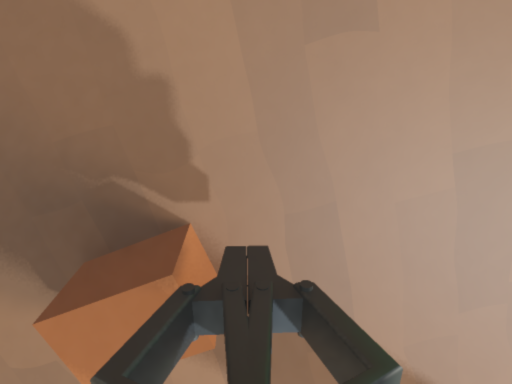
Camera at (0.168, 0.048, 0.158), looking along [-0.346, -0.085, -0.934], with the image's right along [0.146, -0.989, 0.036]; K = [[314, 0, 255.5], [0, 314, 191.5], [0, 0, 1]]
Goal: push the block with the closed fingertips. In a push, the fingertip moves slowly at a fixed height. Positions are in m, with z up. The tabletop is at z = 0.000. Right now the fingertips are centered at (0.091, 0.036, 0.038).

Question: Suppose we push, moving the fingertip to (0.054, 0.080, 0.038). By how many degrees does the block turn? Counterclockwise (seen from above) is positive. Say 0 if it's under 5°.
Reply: 0

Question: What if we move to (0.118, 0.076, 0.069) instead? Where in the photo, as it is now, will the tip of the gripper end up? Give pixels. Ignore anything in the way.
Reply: (131, 228)

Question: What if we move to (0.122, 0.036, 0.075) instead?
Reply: (262, 240)

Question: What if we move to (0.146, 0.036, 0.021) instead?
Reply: (263, 131)

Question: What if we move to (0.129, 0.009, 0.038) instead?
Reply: (325, 187)
